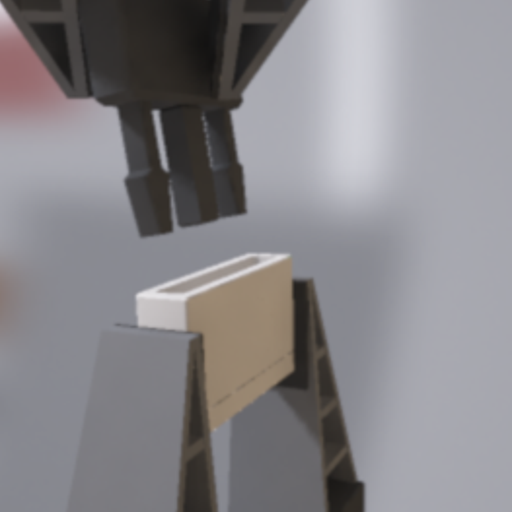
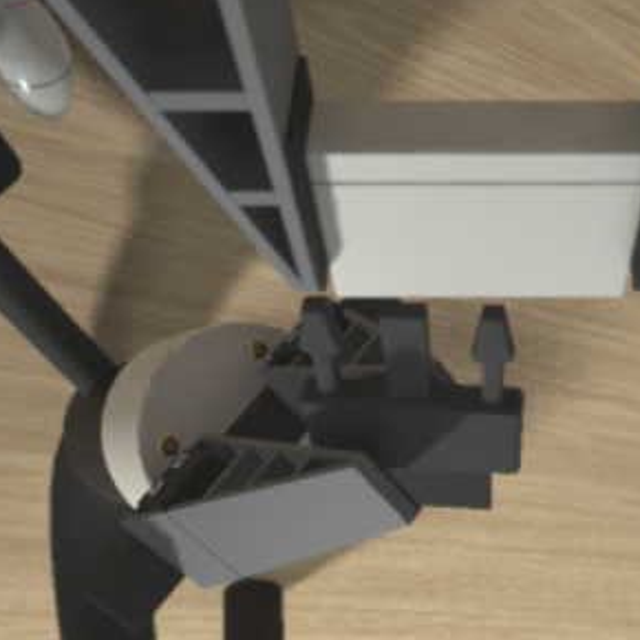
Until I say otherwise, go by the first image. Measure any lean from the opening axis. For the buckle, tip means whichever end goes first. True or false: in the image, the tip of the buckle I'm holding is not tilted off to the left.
True
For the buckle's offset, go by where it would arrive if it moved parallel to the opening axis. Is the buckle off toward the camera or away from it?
toward
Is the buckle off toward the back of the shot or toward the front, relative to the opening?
Toward the front
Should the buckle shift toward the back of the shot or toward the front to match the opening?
Toward the back
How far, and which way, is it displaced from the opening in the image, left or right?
3.6 mm left
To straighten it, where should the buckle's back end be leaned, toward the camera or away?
It should be leaned toward the camera.
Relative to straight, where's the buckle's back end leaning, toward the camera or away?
It's leaning away from the camera.
